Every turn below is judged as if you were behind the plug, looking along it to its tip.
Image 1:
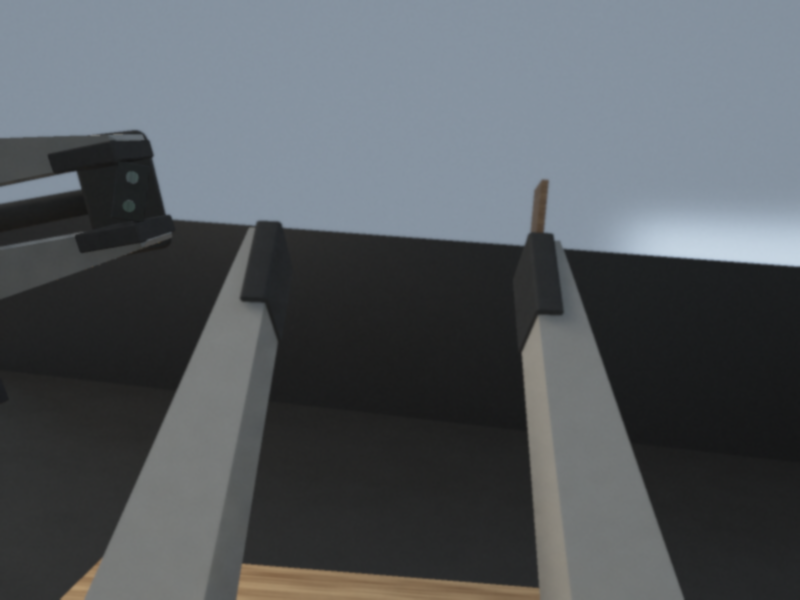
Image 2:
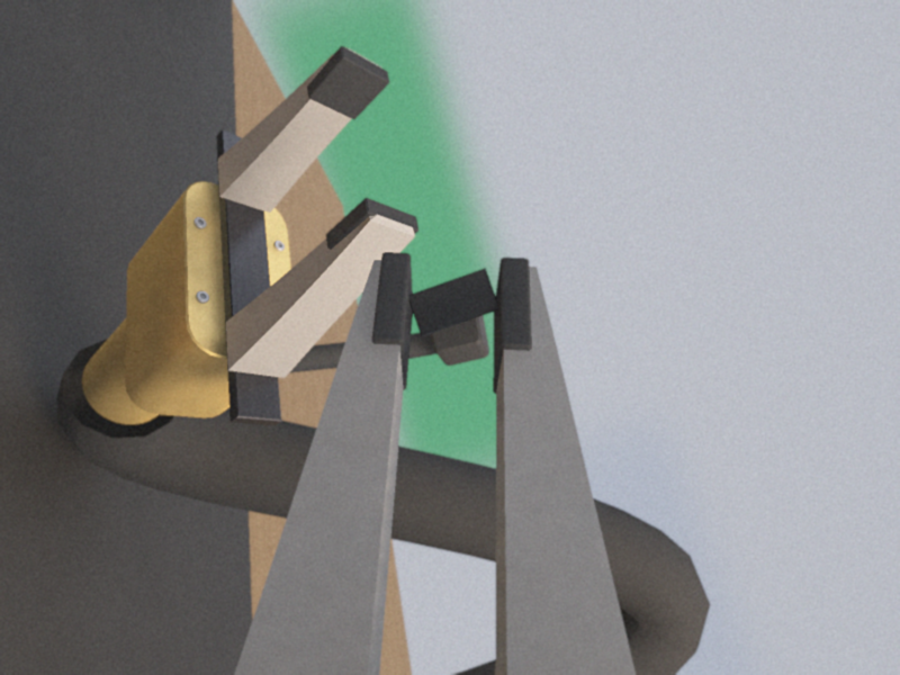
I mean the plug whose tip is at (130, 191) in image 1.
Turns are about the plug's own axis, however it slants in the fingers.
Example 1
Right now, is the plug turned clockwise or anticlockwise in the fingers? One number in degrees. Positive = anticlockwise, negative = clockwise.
22
